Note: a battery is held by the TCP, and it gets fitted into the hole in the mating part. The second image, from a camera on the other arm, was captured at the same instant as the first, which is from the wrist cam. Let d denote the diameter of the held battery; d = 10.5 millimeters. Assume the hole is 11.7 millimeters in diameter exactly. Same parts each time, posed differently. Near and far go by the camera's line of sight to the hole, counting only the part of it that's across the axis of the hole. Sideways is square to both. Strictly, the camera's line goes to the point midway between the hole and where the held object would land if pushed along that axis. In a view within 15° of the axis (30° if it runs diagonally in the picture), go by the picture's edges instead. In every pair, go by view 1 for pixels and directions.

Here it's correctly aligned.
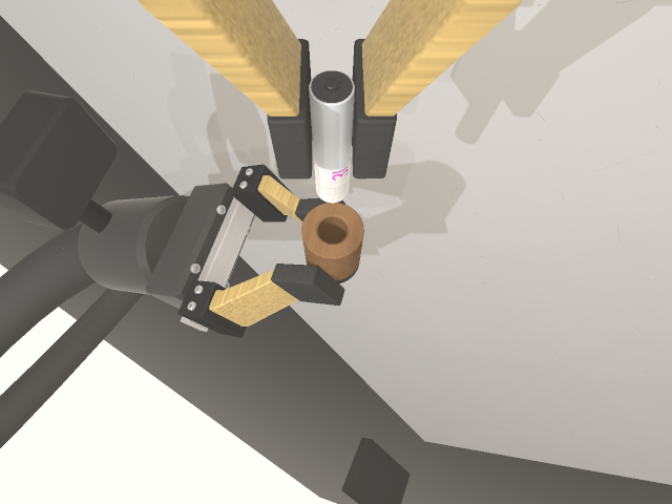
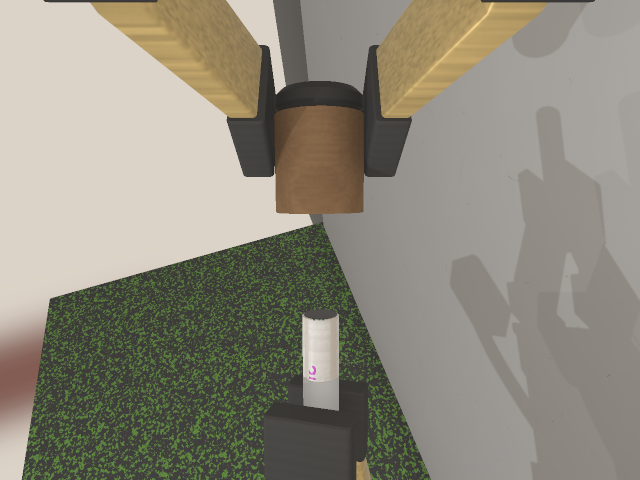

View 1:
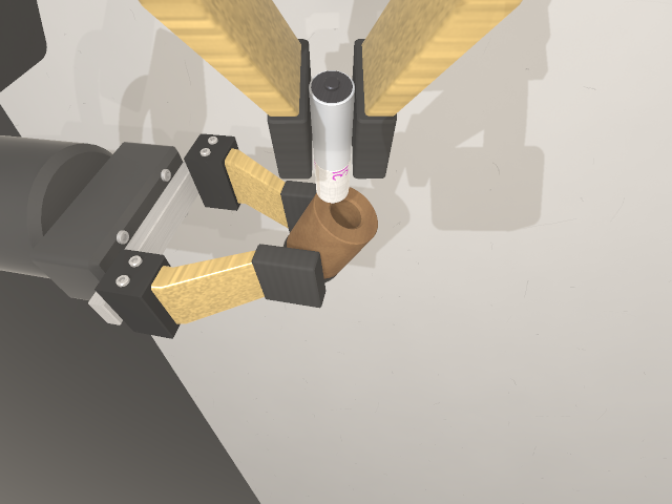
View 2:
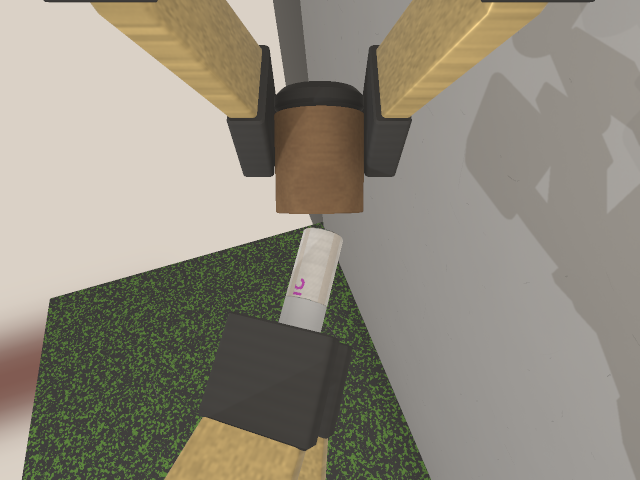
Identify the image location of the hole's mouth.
[347, 212]
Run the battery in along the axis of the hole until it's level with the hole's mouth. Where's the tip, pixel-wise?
[325, 199]

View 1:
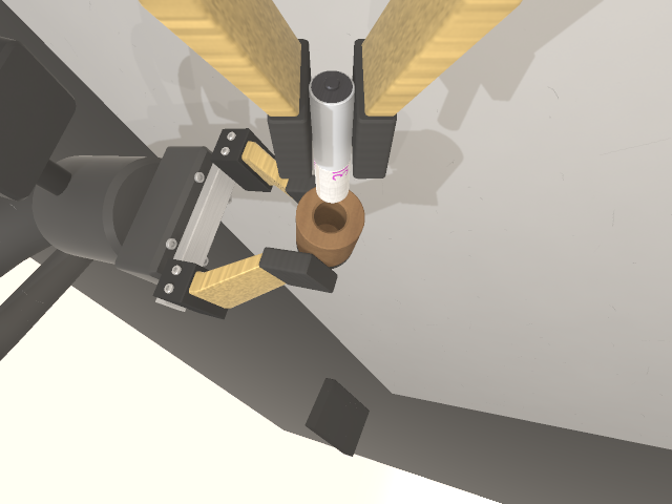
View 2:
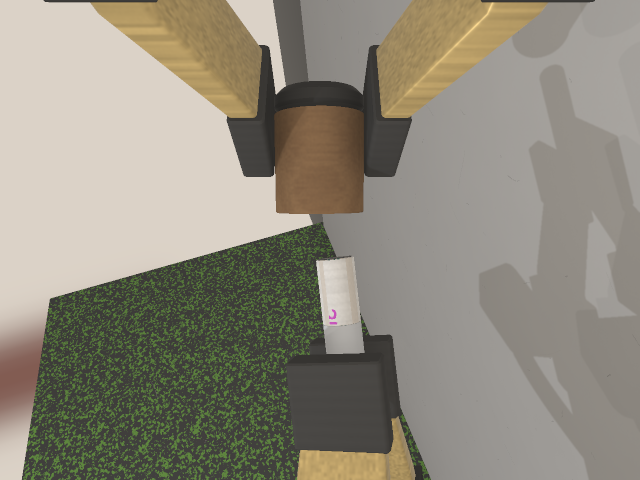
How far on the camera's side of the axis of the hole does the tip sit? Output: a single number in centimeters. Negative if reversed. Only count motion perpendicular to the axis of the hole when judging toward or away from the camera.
-0.42
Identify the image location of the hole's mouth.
[330, 215]
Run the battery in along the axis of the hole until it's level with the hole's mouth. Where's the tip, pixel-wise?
[329, 204]
